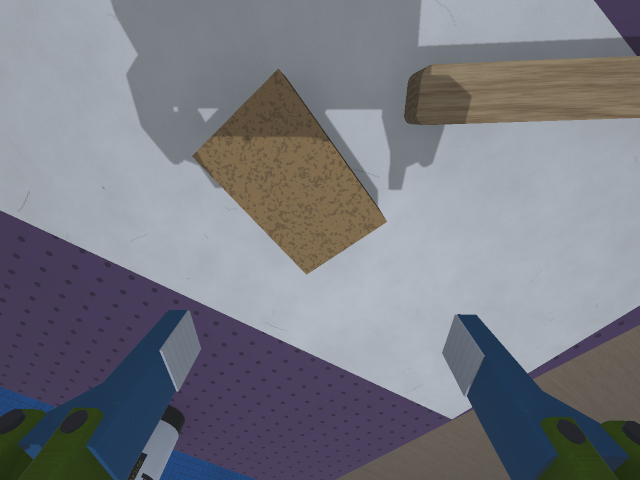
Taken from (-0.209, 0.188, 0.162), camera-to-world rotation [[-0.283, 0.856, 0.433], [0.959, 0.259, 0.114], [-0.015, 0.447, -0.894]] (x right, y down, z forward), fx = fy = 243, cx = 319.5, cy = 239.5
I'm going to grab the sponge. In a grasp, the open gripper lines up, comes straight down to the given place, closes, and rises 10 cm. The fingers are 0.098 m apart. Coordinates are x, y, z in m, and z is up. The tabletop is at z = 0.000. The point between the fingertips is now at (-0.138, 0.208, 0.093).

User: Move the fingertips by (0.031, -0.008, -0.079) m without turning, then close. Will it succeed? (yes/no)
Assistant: no

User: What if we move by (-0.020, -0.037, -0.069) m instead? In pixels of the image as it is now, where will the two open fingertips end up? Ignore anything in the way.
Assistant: (189, 201) and (355, 203)

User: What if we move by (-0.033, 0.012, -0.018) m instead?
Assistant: (252, 245) and (496, 248)
